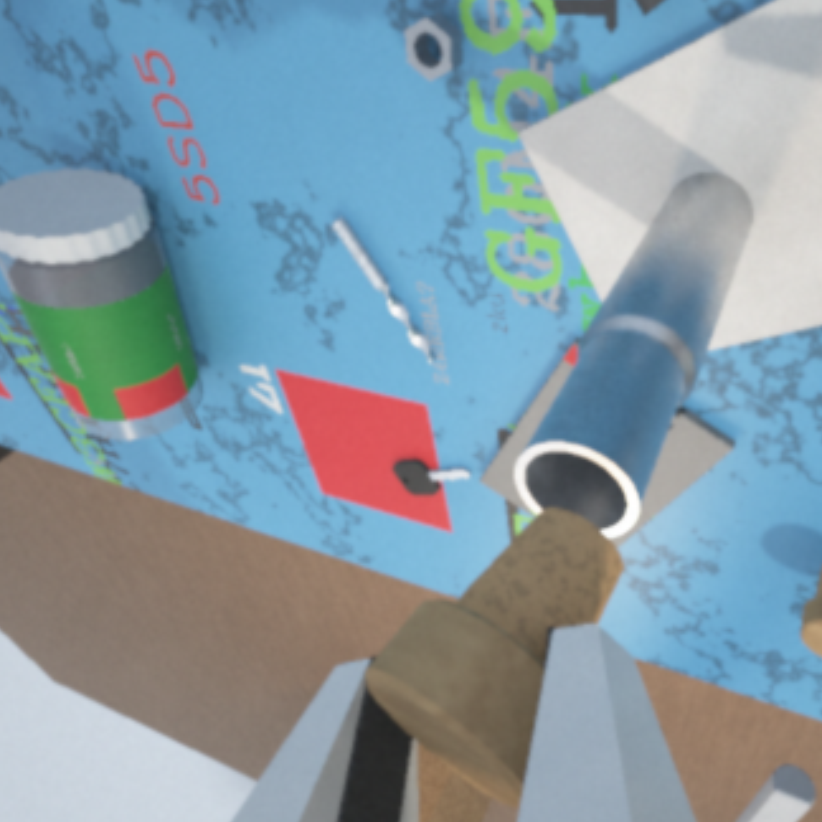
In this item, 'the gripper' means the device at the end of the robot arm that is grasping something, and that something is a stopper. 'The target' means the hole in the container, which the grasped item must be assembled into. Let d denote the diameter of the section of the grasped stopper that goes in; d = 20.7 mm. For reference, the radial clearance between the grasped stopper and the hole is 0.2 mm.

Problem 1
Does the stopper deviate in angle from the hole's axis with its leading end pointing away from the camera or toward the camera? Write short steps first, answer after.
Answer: If it were straight, the stopper would be seen about 54° from end-on
It's seen about 63° from end-on
Its back end leans 63 - 54 = 9° away from the camera, so its leading end points toward the camera
Answer: Toward
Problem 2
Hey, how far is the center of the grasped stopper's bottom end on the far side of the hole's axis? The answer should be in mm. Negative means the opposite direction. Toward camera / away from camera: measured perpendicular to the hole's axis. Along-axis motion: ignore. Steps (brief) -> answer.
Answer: Leading end at [578, 544], hole at [574, 492]
Gap along the axis ≈ 13.0 mm
Pushed straight in, it lands at [602, 491]
Its miss has a component of 13.2 px toward the camera
Scale that way ≈ 3.47 px/mm
Offset = 13.2 / 3.47 = 3.8 mm
Answer: -3.8
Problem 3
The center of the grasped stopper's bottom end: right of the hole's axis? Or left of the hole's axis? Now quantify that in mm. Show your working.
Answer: Leading end at [578, 544], hole at [574, 492]
Gap along the axis ≈ 13.0 mm
Pushed straight in, it lands at [602, 491]
Its miss has a component of 24.4 px right
Scale that way ≈ 5.42 px/mm
Offset = 24.4 / 5.42 = 4.5 mm
Answer: Right, 4.5 mm
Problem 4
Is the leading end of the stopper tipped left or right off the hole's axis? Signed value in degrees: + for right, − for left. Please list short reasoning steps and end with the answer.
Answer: Leading end at [578, 544]
30 mm back along its center line: [472, 697]
If it were straight, that would be at [506, 707]
The difference has a component of 35.4 px left
At about 7.15 px/mm, that's 35.4 / 7.15 = 5.0 mm
Its back end leans asin(5.0 / 30) = 10° that way, so its leading end points right
Answer: 10
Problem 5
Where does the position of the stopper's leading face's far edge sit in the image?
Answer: [569, 564]
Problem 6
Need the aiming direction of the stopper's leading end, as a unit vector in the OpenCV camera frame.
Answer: [0.55, -0.63, 0.55]
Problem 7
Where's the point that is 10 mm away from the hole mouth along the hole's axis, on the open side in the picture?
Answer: [555, 531]
